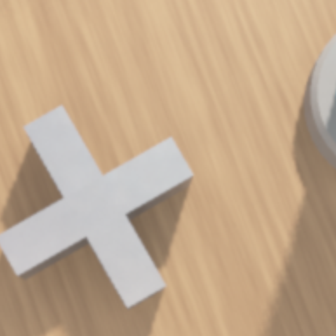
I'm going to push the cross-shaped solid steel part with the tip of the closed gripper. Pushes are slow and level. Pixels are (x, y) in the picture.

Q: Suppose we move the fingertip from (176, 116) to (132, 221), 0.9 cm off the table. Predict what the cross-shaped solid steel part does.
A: It slides, and turns clockwise by about 35° (seen from above).
